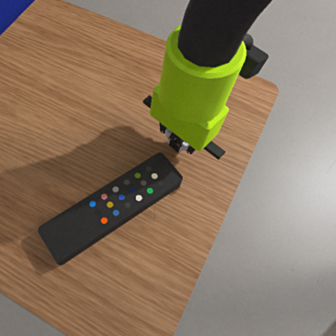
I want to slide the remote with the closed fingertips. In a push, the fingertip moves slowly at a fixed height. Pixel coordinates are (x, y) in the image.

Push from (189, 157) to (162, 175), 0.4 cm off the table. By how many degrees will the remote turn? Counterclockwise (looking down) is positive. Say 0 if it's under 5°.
0
